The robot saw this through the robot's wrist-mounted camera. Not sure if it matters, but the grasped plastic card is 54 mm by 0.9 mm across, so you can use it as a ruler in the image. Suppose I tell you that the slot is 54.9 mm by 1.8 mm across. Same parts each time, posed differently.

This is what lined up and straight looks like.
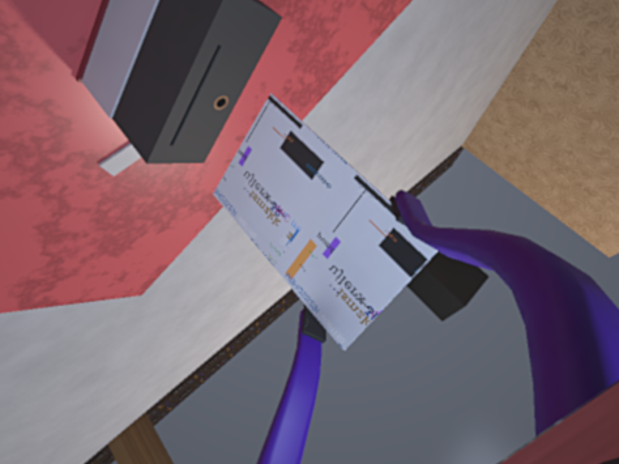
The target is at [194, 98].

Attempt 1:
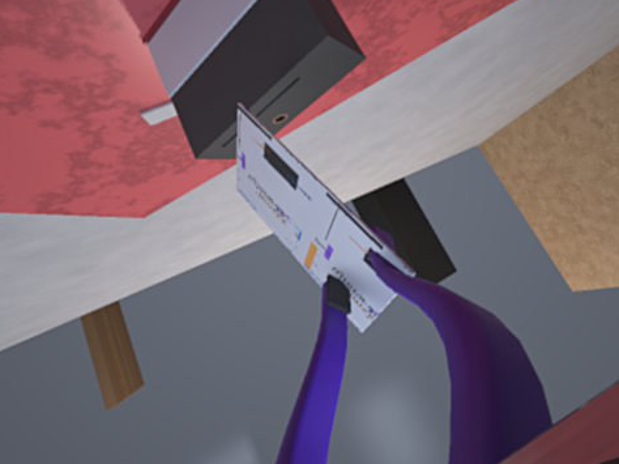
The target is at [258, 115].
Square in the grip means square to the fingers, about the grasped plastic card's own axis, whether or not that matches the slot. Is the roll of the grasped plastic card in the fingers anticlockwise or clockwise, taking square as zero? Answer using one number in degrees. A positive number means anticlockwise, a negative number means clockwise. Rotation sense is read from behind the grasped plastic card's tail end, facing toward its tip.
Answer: 31
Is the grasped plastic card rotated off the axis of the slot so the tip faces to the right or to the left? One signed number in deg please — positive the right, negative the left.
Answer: -16
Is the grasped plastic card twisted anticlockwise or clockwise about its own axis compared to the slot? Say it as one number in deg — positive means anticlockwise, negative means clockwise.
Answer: 31
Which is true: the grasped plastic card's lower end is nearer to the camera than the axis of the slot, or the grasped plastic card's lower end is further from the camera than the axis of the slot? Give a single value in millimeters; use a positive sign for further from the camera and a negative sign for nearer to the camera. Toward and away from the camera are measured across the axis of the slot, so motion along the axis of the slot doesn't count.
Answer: -6.9
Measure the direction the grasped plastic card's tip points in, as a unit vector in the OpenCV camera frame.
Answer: [-0.68, -0.64, 0.37]

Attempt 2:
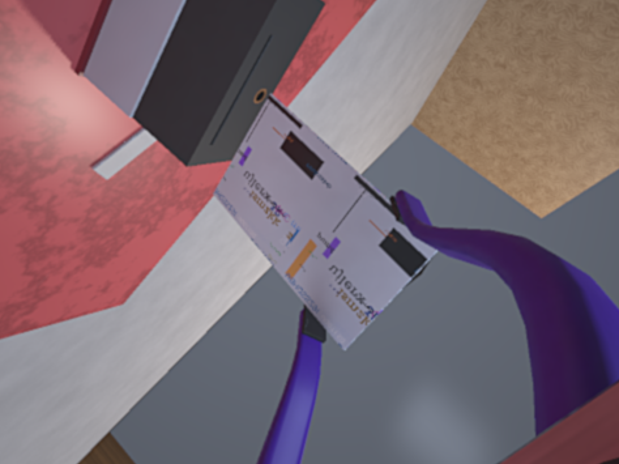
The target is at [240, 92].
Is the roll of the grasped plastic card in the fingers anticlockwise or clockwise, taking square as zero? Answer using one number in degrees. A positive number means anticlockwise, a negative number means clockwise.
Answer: 0
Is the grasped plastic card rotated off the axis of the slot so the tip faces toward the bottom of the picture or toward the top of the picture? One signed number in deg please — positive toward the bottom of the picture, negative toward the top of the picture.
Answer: -5
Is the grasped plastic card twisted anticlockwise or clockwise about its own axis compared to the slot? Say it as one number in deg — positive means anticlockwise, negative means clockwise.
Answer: 3
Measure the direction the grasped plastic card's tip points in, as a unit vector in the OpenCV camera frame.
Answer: [-0.68, -0.64, 0.37]
